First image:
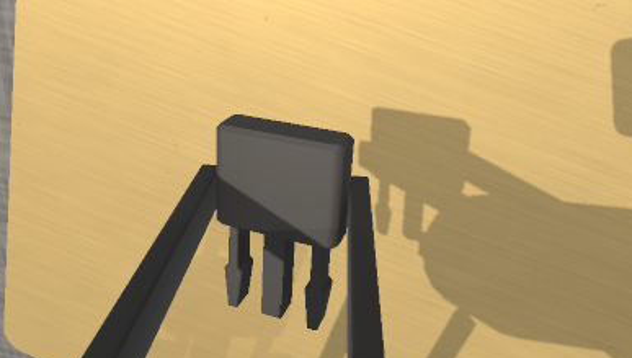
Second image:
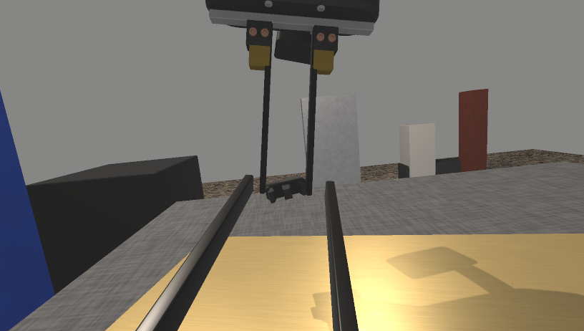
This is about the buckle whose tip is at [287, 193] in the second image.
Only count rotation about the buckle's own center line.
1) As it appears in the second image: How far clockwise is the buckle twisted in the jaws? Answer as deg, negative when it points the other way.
-16
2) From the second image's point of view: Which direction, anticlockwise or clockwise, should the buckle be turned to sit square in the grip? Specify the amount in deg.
Clockwise, 16 degrees
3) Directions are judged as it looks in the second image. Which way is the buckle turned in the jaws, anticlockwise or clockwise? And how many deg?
Anticlockwise, 16 degrees
